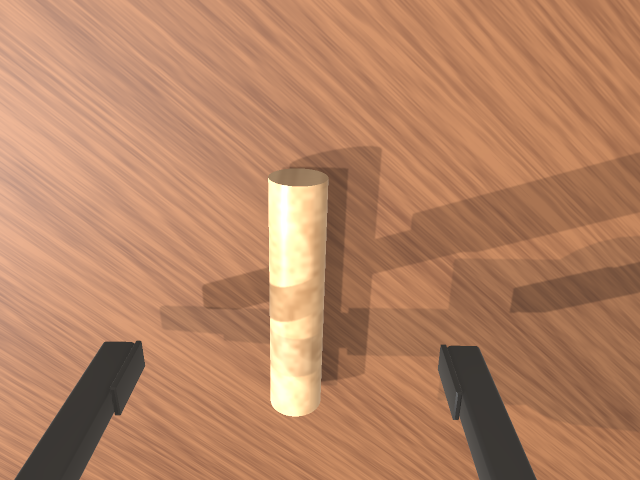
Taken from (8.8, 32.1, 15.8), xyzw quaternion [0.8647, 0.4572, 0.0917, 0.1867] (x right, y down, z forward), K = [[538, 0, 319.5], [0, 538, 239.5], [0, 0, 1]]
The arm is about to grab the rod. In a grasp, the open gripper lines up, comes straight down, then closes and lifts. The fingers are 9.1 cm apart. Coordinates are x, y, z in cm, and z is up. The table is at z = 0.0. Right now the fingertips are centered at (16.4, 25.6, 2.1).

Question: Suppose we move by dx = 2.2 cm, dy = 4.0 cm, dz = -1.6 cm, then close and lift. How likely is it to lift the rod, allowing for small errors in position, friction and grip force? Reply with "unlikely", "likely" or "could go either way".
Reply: unlikely

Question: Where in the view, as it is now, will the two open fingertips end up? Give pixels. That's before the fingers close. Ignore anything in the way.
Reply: (295, 314) and (570, 317)

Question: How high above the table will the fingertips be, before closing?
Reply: 0.6 cm
